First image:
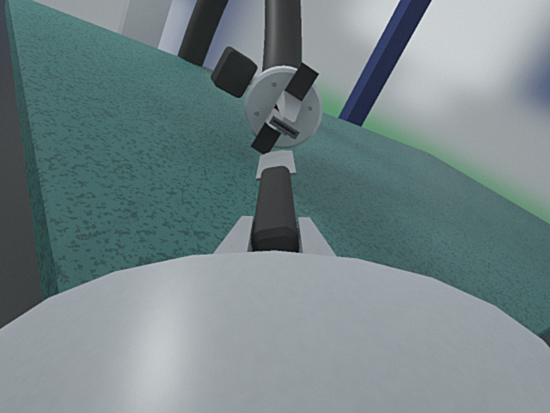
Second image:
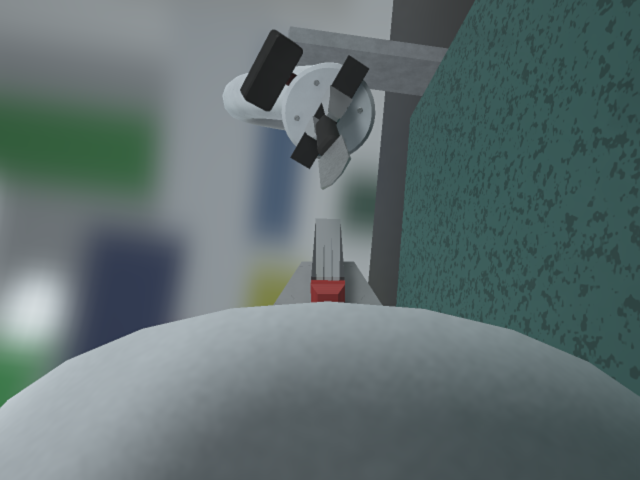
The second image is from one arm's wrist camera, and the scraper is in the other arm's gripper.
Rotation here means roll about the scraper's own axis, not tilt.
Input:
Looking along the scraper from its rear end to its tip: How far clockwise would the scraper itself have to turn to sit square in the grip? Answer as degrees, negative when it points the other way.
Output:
11

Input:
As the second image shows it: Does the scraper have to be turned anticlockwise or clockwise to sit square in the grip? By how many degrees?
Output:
Anticlockwise, 11°

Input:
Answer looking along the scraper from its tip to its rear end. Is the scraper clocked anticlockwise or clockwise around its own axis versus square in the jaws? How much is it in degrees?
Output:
Clockwise, 11°

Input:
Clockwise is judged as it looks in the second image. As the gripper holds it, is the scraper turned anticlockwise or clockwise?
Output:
Clockwise
